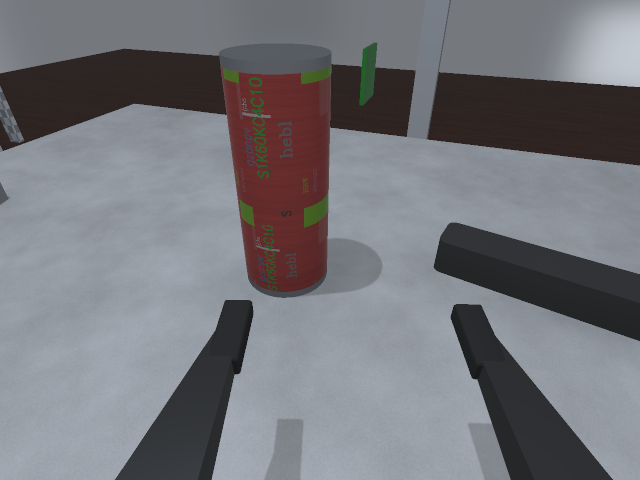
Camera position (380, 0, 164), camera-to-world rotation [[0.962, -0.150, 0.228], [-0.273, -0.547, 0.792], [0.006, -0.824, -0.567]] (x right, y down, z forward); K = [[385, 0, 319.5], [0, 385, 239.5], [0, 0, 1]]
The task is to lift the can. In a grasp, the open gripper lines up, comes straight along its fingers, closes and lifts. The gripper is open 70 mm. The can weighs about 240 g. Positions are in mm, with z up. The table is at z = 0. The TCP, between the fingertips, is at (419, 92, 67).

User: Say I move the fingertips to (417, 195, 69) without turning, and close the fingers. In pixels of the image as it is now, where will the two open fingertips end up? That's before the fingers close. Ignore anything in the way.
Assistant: (225, 178) and (350, 180)

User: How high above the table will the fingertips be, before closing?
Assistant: 69 mm

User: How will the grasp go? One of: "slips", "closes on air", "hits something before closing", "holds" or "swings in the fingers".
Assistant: holds

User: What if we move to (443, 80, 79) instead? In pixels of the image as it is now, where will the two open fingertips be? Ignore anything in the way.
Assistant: (328, 289) and (544, 293)

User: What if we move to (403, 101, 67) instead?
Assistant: (207, 297) and (400, 301)
